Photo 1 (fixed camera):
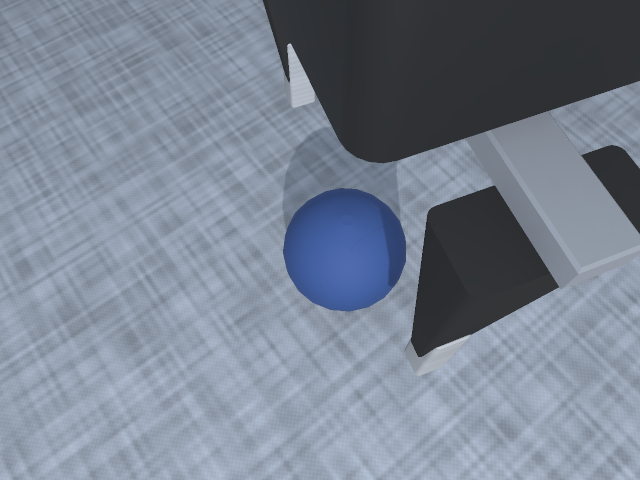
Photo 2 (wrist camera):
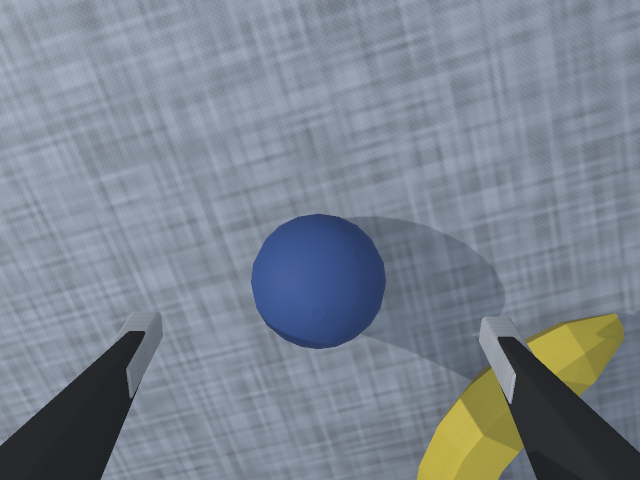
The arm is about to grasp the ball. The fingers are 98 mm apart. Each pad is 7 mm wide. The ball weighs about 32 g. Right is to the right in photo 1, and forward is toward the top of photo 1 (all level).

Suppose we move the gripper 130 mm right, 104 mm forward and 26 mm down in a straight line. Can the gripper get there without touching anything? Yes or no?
Yes
